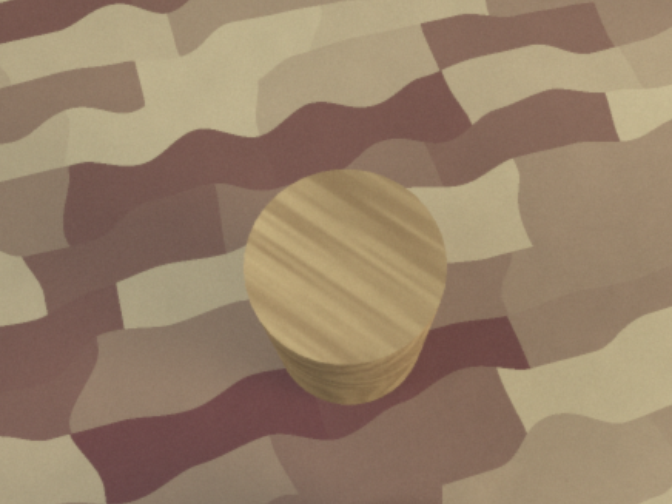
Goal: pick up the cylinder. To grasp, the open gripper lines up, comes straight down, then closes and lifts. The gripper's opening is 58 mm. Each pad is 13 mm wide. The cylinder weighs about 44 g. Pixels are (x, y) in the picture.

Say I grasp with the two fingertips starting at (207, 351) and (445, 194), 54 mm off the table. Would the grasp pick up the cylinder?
Yes
